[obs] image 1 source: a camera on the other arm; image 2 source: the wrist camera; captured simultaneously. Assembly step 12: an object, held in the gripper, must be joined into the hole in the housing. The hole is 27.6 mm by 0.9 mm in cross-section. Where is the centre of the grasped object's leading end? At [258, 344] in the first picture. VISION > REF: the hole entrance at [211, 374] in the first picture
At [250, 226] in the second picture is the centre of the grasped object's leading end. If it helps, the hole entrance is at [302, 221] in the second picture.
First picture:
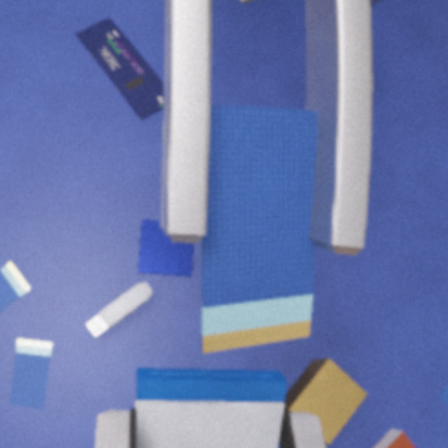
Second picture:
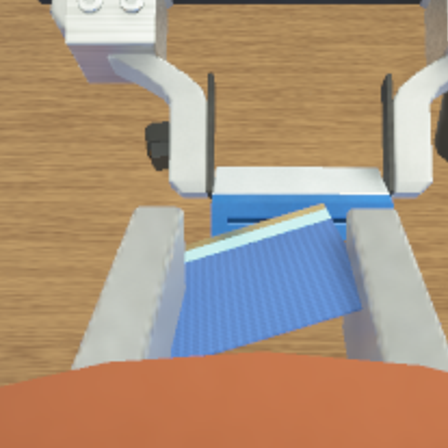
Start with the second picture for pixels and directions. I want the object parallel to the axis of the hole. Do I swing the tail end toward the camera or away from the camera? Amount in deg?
Away, 4 degrees
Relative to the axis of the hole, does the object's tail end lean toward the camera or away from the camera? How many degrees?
Toward, 4 degrees
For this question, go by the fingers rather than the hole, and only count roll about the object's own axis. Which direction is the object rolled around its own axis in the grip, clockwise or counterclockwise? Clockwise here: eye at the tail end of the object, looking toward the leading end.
Counterclockwise
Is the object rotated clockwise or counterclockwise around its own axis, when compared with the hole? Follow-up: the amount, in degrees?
Counterclockwise, 17 degrees
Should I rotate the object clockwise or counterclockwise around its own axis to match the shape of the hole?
Clockwise
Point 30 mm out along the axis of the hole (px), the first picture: [220, 241]
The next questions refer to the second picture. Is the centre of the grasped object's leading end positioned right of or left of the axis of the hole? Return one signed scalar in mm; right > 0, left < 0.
-10
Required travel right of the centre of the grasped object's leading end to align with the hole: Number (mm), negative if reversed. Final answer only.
10
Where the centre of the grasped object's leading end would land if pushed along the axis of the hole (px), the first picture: [255, 378]
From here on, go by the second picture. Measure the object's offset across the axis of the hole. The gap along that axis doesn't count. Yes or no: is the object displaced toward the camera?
Yes
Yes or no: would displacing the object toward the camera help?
No
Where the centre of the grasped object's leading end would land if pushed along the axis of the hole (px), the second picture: [250, 211]
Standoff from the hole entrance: 8 mm
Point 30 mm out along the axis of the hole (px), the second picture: [311, 286]
